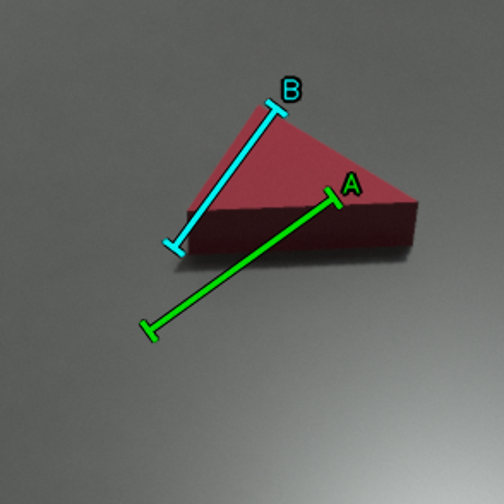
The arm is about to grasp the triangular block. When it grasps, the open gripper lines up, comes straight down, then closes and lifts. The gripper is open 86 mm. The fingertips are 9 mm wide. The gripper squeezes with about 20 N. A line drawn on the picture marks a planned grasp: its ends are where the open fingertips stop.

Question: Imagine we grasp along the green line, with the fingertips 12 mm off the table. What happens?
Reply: A finger hits the triangular block on the way in.
